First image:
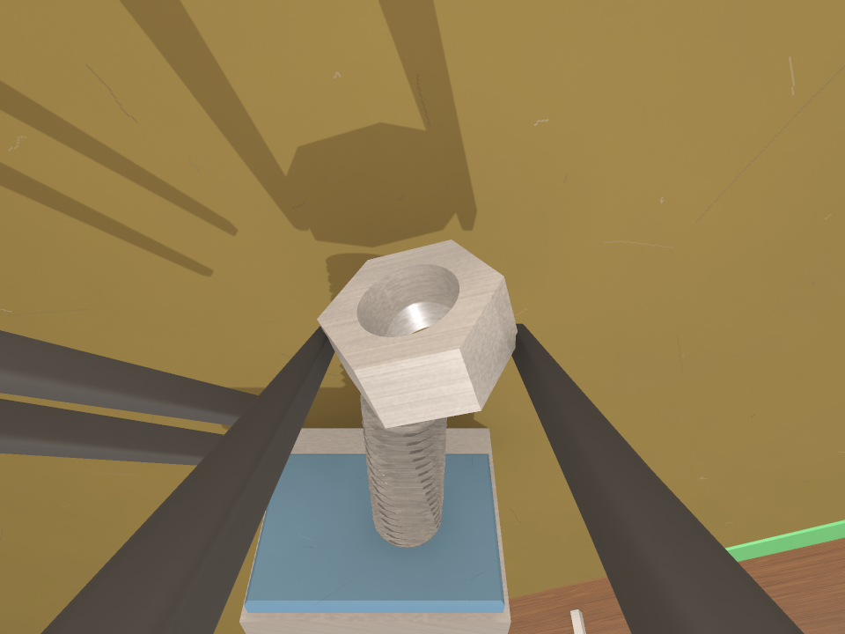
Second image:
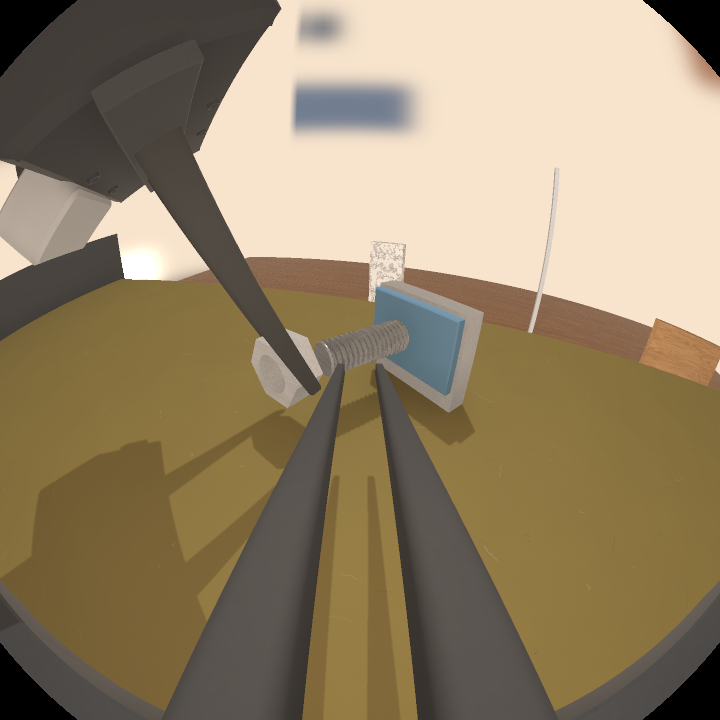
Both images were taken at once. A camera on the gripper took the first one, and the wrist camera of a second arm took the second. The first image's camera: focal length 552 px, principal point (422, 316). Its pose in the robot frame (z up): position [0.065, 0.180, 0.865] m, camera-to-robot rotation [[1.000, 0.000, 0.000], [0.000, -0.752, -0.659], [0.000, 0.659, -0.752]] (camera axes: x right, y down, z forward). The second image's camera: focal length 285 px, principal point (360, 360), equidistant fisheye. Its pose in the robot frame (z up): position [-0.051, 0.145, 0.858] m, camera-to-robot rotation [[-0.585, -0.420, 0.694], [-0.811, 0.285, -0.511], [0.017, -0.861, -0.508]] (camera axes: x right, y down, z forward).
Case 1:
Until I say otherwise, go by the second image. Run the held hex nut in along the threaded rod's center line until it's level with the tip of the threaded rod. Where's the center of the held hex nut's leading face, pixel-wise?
(317, 354)
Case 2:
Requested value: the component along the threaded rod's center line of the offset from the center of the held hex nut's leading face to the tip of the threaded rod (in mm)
11.3
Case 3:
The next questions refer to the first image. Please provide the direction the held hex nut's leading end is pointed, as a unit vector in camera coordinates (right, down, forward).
[0.28, 0.72, 0.64]
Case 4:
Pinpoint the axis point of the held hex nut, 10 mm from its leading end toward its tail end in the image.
(418, 324)
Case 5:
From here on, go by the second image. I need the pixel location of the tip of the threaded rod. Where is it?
(322, 359)
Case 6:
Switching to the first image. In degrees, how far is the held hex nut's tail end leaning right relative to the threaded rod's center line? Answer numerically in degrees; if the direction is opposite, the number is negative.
-16
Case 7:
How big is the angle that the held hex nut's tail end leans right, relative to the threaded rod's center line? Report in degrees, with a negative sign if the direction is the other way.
-16
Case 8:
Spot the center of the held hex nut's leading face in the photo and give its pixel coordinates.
(431, 358)
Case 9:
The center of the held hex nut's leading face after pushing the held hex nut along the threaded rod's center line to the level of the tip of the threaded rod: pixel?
(431, 394)
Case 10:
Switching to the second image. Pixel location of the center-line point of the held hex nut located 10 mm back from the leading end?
(282, 368)
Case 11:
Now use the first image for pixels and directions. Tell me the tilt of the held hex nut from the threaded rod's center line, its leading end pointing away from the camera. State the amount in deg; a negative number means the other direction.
0
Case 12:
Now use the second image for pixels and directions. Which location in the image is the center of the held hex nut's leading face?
(297, 360)
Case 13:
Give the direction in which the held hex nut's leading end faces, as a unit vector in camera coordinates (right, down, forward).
[0.61, -0.39, 0.69]
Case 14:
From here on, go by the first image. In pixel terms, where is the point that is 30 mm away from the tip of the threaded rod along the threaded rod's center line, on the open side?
(399, 287)
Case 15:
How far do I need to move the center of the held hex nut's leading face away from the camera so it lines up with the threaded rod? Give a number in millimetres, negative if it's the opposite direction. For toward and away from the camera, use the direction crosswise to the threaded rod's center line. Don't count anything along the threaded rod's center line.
+0.3
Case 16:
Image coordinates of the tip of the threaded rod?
(403, 393)
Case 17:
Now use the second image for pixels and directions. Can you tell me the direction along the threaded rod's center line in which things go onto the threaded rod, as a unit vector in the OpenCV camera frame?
[0.81, -0.29, 0.51]
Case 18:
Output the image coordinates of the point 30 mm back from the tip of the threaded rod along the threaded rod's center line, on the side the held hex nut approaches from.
(268, 377)
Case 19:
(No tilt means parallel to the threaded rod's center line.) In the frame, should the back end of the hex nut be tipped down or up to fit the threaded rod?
up
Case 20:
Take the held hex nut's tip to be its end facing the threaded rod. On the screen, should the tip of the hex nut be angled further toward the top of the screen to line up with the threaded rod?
No
